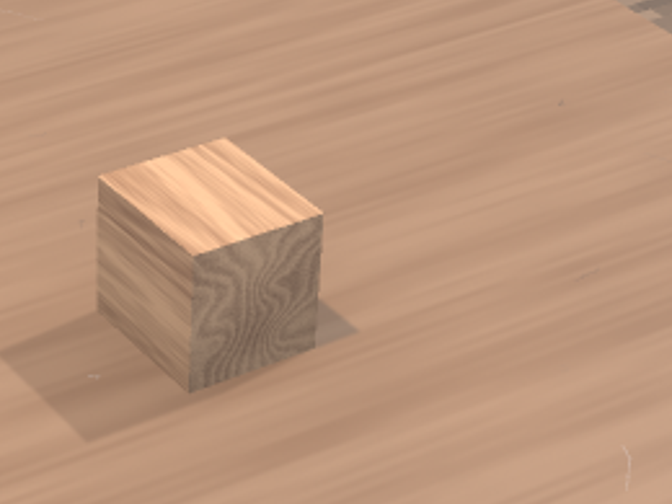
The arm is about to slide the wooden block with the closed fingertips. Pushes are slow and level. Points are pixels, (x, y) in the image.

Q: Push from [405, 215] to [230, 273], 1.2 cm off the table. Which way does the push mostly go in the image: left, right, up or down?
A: left

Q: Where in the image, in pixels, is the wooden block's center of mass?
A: [207, 263]

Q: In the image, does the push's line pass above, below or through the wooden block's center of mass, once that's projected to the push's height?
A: Through it

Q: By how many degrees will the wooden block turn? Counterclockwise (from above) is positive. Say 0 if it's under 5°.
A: 0
